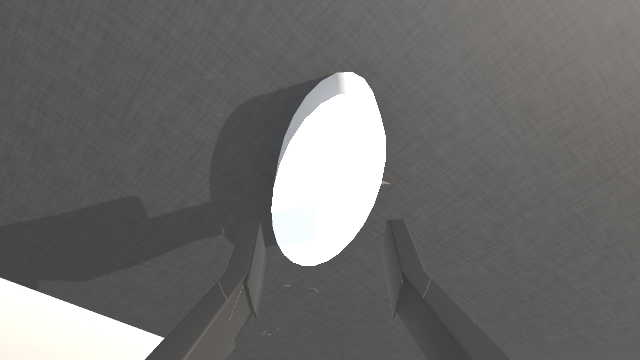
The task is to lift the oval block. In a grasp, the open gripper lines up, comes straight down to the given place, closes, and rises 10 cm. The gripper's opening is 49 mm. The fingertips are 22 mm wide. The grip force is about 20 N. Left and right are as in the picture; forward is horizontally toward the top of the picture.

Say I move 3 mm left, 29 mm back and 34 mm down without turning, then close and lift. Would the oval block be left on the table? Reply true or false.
false
